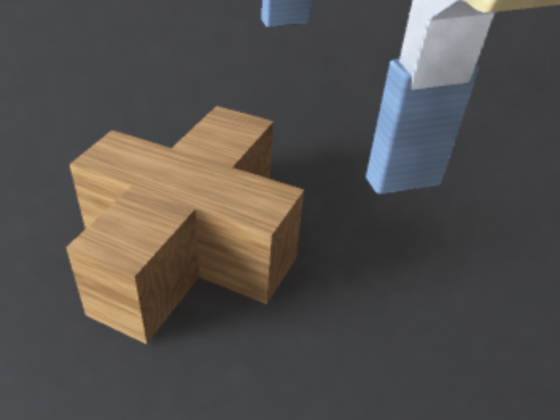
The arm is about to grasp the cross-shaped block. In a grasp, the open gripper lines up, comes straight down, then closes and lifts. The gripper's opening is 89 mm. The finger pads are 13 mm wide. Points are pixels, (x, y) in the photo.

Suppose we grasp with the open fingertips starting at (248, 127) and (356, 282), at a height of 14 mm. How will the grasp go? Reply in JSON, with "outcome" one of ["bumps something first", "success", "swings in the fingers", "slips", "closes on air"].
{"outcome": "slips"}
